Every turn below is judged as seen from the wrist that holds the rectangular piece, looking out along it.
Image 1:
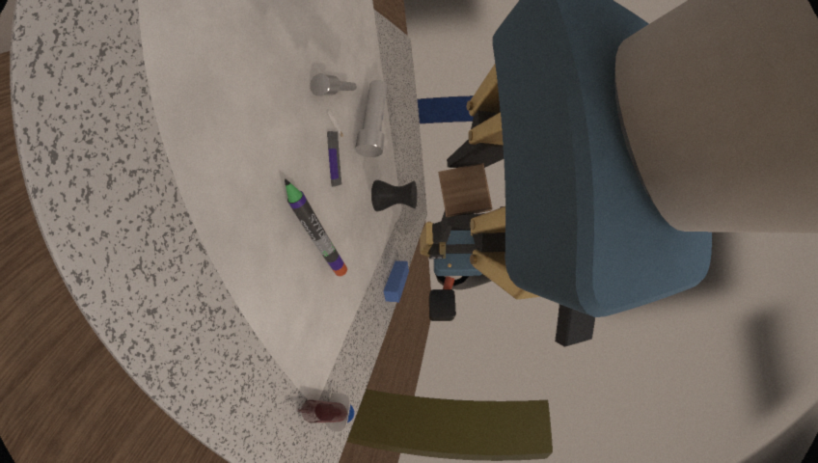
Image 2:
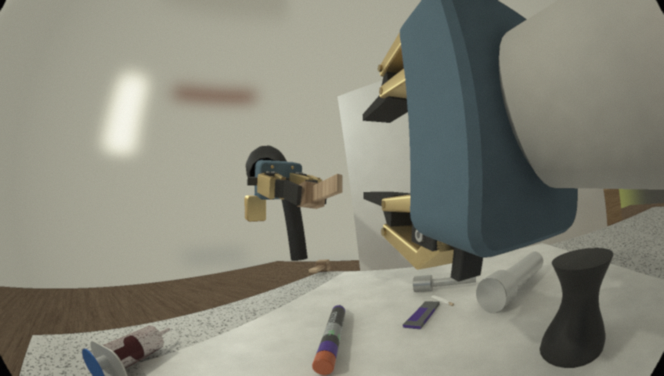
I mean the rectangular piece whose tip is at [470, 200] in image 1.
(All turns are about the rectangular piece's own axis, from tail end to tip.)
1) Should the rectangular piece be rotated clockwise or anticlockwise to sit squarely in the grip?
Clockwise
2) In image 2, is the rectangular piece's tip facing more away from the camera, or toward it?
Toward
